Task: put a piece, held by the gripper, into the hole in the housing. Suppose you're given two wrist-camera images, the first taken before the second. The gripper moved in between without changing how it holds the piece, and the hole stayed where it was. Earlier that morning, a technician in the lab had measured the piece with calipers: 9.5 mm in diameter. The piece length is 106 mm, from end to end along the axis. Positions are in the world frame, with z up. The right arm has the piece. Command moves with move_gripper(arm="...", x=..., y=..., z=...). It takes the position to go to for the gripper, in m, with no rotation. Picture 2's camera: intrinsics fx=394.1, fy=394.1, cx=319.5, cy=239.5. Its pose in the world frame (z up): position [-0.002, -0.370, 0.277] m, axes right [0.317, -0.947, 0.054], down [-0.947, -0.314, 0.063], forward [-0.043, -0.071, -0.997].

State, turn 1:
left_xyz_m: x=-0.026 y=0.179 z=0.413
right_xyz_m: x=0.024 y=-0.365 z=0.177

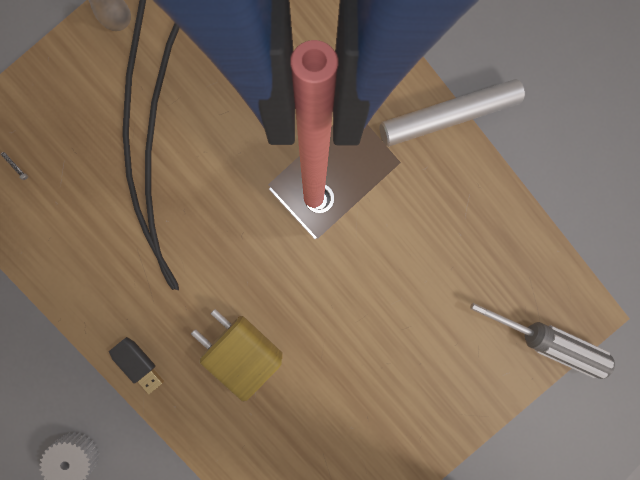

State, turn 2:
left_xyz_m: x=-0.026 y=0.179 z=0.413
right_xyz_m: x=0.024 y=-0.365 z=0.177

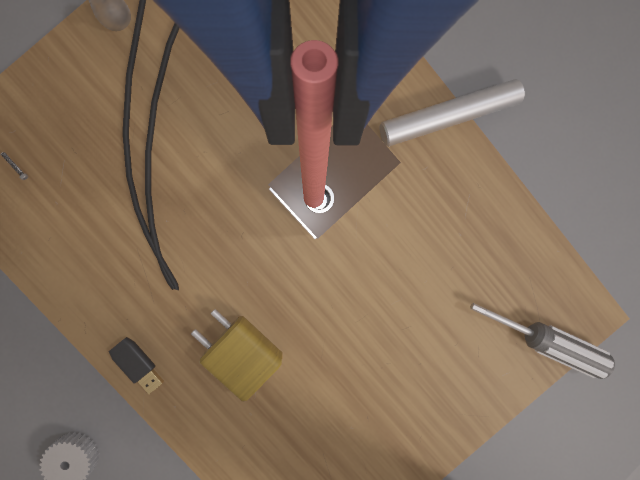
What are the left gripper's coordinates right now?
x=-0.026 y=0.179 z=0.413
